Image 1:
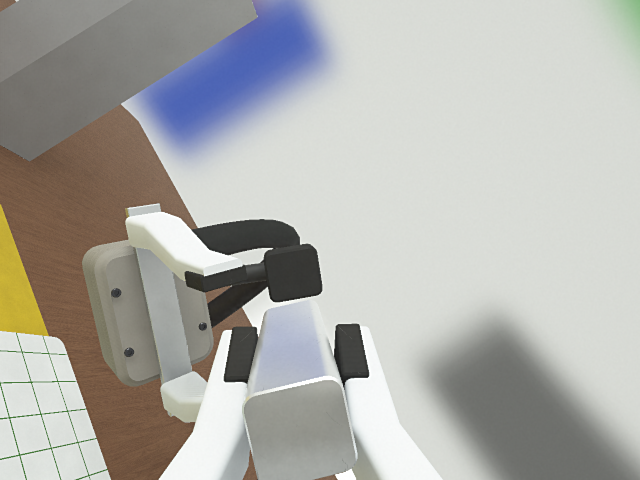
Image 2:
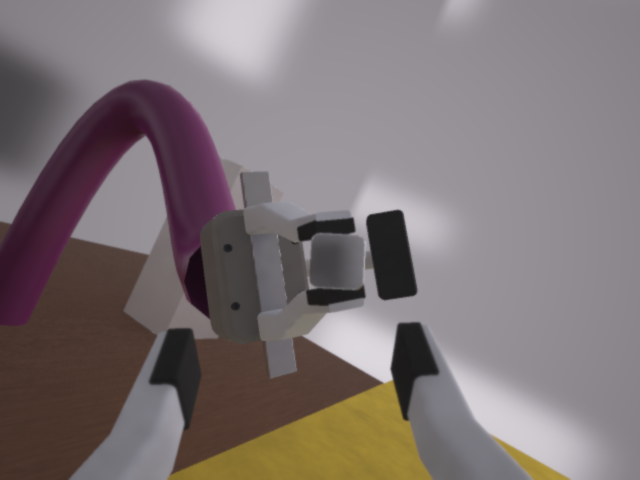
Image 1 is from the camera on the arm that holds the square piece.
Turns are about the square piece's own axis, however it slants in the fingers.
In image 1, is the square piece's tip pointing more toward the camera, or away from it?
Away
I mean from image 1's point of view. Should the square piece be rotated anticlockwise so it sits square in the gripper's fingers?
No
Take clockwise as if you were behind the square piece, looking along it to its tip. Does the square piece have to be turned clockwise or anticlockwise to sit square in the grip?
Clockwise
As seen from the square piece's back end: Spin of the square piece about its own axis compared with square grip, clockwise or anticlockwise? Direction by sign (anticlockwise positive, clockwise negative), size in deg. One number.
11
